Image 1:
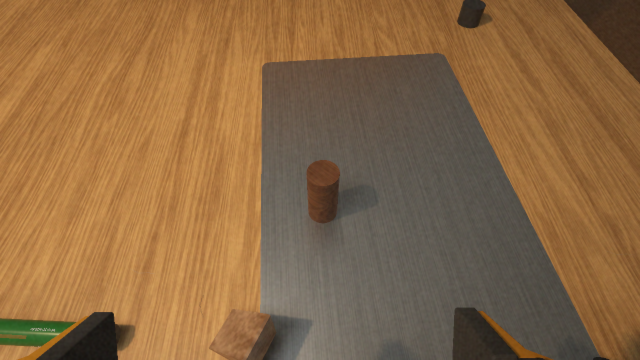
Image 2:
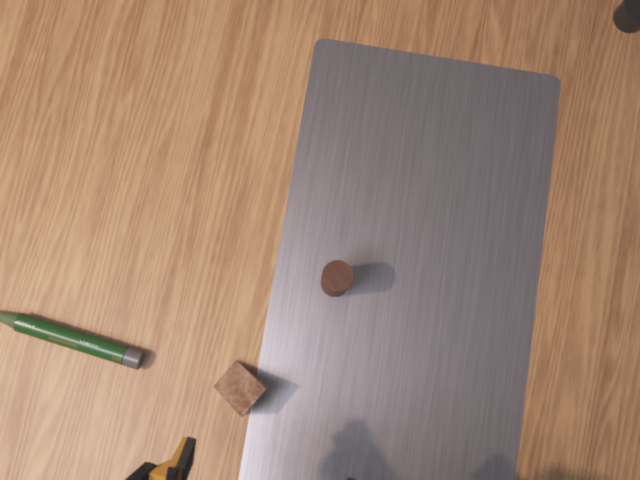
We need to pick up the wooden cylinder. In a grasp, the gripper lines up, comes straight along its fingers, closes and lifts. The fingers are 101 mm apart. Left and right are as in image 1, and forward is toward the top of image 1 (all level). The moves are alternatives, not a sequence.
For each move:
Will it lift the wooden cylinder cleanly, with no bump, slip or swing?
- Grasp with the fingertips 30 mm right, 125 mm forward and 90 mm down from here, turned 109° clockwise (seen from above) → No
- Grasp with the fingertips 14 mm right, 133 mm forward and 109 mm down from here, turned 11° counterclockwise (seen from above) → No
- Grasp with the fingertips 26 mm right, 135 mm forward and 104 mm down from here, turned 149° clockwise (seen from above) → Yes
